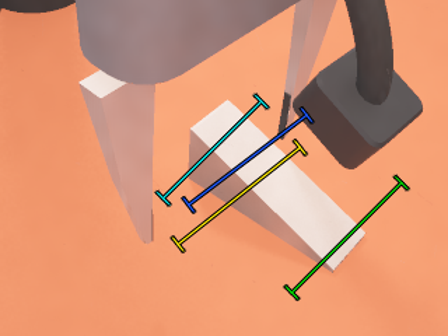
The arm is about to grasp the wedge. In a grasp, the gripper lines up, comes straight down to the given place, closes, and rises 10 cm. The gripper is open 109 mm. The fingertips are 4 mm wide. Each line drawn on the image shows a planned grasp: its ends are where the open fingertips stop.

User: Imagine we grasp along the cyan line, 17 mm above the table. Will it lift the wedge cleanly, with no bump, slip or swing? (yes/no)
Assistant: yes
